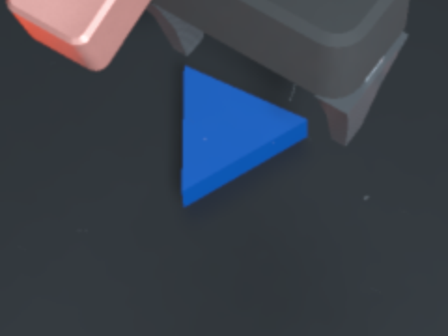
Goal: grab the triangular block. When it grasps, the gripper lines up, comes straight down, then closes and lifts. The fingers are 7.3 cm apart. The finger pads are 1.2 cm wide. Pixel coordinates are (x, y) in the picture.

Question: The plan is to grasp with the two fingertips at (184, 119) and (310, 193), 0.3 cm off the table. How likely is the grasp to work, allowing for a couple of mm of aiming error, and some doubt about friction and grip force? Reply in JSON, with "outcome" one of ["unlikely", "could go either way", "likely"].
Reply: {"outcome": "unlikely"}
